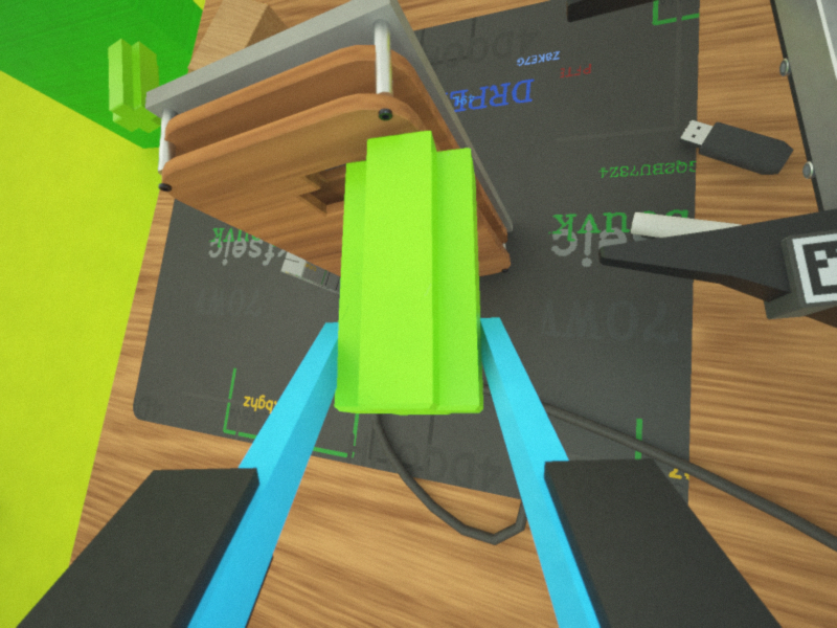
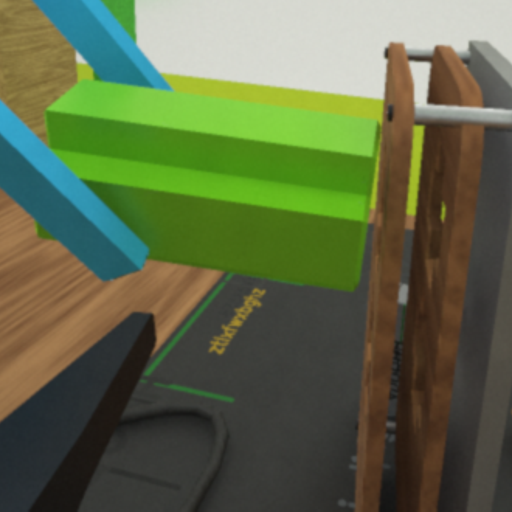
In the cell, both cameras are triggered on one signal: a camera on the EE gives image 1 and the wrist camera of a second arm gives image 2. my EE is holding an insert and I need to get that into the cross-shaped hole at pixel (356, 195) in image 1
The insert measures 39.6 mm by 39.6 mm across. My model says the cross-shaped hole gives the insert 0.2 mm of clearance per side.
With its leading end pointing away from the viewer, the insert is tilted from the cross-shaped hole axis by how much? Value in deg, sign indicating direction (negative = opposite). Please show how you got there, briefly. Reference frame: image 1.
Leading end at (413, 169)
50 mm back along its center line: (412, 315)
If it were straight, that would be at (422, 317)
The difference has a component of 1.5 px toward the viewer
At about 0.72 px/mm, that's 1.5 / 0.72 = 2.1 mm
Its tail end leans asin(2.1 / 50) = 2° that way, so its leading end points away from the viewer
So: 2

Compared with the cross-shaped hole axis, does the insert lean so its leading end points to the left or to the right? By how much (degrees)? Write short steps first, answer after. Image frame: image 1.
Leading end at (413, 169)
50 mm back along its center line: (412, 315)
If it were straight, that would be at (422, 317)
The difference has a component of 10.2 px to the left
At about 3.27 px/mm, that's 10.2 / 3.27 = 3.1 mm
Its tail end leans asin(3.1 / 50) = 4° that way, so its leading end points to the right
So: 4° right

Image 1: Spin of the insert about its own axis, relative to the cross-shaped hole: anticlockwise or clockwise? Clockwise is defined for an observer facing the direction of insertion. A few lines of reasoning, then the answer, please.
Across its leading end, its midline runs from (359, 176) to (469, 163)
Matched to the cross-shaped hole, that would run from (364, 181) to (467, 157)
So it's rolled about 11° clockwise
So: clockwise

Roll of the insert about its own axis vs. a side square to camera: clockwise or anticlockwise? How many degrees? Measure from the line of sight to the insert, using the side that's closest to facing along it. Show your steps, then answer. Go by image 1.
Across its leading end, its midline runs from (359, 176) to (469, 163)
Square to the camera, that would run from (357, 169) to (469, 170)
So it's rolled about 12° anticlockwise
So: 12° anticlockwise

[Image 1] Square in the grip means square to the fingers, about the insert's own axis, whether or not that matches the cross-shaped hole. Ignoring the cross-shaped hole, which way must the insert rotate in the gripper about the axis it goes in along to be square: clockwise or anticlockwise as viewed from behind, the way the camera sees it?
clockwise

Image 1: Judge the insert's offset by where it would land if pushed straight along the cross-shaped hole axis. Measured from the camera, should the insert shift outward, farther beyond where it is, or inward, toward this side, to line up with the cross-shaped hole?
Outward

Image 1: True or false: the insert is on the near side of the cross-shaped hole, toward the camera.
True

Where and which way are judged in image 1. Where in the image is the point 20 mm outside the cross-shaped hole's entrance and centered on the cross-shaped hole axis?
(358, 244)

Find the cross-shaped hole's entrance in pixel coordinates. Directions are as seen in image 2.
(380, 209)

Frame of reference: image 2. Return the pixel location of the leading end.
(369, 207)

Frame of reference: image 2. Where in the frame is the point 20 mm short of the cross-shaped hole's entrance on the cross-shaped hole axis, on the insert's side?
(313, 204)

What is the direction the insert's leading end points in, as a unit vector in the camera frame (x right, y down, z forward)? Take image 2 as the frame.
[0.99, 0.14, -0.07]

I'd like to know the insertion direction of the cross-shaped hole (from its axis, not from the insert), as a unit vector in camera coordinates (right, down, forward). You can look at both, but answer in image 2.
[1.00, 0.07, -0.05]

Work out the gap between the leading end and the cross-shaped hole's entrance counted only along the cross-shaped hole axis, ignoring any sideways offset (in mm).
3.7

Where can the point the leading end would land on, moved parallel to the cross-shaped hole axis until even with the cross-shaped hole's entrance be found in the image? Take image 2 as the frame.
(384, 208)

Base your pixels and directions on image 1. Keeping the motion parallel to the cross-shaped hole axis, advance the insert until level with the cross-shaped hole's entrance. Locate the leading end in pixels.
(412, 159)

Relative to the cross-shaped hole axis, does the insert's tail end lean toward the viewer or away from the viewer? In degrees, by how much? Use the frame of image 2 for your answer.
1° away

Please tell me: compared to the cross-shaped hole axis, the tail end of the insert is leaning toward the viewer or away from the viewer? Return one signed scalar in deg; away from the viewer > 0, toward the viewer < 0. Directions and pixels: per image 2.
1
